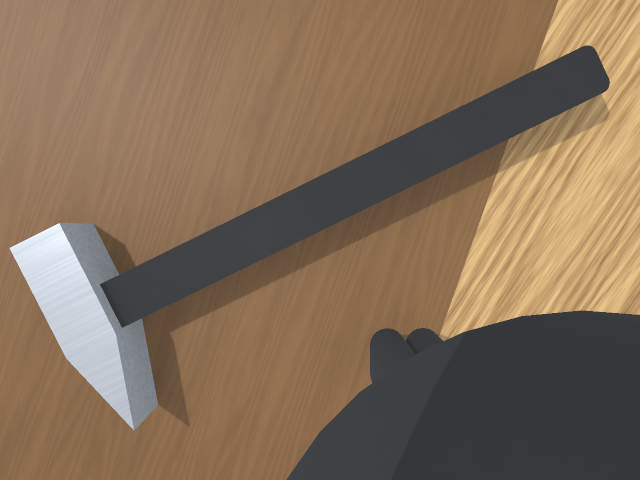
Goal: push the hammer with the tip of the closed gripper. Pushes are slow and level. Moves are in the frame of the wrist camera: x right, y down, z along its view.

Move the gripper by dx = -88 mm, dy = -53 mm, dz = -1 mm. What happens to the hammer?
It slides, and turns counterclockwise by about 45° (seen from above).

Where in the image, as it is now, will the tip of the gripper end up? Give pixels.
(168, 215)

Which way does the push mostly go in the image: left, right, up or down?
left

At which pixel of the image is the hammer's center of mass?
(128, 291)
